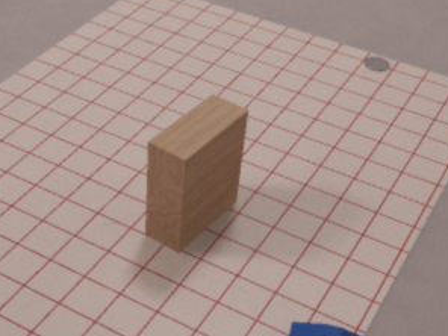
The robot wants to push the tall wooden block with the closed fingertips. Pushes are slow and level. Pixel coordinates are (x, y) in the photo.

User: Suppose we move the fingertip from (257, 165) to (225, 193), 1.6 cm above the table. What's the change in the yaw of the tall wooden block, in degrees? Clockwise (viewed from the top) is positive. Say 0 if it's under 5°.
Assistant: 9
